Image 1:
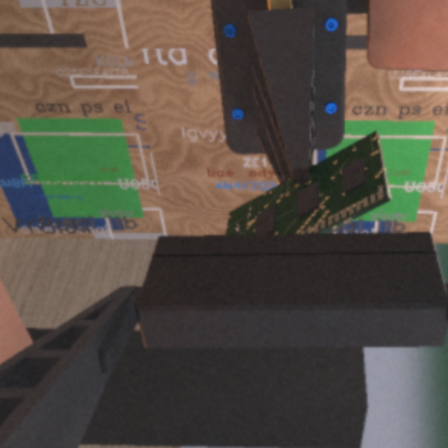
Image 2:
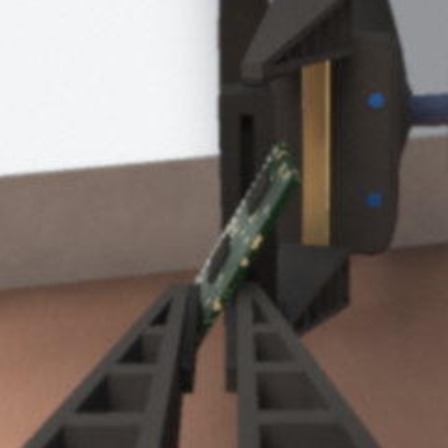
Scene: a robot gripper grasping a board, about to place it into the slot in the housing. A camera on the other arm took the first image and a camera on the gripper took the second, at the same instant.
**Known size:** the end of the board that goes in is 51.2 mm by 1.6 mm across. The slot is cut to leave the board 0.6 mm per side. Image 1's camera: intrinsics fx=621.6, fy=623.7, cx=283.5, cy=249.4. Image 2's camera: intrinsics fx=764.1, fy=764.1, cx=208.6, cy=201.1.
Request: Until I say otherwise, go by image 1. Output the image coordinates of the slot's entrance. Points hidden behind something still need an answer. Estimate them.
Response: (294,254)
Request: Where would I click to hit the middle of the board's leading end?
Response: (299,244)
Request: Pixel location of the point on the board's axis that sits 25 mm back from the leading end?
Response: (300,191)
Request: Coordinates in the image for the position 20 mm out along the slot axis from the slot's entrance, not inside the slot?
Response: (295,206)
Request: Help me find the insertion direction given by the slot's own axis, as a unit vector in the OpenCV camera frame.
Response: [-0.03, 0.61, -0.79]
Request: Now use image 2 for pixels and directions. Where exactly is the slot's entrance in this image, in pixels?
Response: (249,236)
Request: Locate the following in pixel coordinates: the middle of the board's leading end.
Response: (217,250)
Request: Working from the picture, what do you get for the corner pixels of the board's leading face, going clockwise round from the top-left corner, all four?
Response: (277,141), (284,145), (162,351), (155,348)
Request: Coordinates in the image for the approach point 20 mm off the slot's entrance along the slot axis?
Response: (250,266)
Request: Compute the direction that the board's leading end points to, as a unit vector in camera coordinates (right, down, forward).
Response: [0.04, -0.24, 0.97]
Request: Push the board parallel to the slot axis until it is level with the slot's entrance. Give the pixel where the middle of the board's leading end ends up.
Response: (219,233)
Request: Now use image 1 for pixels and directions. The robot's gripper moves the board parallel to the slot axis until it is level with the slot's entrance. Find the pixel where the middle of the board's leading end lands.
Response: (298,276)
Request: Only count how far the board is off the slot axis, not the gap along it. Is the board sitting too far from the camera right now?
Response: Yes
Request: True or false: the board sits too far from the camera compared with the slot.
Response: True
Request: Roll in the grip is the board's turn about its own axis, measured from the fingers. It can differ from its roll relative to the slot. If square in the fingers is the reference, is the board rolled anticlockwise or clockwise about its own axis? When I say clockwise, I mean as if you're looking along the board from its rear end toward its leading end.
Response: Clockwise
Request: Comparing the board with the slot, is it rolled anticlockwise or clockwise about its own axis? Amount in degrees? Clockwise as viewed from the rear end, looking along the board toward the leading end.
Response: Clockwise, 31.2°
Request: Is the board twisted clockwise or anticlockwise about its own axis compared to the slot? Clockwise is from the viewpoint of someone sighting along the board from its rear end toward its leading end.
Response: Clockwise
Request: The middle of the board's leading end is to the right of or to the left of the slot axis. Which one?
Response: Right
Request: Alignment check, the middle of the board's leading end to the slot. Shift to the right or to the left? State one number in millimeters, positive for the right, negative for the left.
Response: -1.1
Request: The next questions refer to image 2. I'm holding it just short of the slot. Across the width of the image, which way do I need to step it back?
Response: To the right.
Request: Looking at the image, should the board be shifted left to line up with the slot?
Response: No
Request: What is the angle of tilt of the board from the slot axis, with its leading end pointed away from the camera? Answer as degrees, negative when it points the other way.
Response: 0.0
